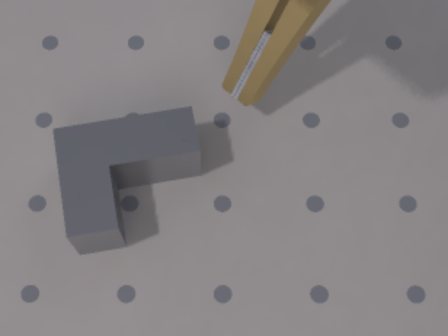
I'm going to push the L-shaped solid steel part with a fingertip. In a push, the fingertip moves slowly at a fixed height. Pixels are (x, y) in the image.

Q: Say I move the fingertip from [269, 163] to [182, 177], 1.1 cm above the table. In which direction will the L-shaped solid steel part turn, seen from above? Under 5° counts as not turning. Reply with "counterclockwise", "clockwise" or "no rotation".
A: no rotation
